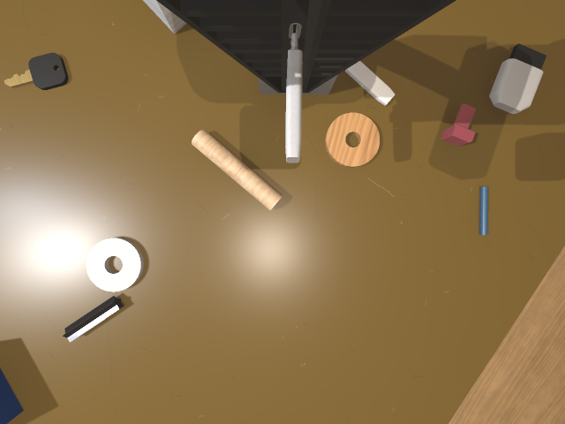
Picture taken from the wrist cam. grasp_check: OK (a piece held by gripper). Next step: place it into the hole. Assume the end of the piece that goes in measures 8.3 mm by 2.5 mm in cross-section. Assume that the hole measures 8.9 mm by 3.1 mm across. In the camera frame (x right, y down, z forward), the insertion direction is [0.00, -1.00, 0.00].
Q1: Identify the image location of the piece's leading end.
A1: (294, 39)
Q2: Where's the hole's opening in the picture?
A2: (294, 31)
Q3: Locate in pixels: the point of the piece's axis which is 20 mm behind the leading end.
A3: (293, 91)
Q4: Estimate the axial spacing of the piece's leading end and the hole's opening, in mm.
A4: 0.3
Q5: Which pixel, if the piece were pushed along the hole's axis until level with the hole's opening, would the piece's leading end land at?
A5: (294, 38)
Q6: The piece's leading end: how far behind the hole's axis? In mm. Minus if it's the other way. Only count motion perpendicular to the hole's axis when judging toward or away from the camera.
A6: 4.4
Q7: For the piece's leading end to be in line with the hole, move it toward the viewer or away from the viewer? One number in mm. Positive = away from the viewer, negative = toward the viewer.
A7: -4.4
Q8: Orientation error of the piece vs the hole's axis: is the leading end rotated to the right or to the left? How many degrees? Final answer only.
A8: 1° right
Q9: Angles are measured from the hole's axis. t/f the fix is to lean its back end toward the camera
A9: false
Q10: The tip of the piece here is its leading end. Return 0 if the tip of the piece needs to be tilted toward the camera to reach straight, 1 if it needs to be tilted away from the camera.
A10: 0
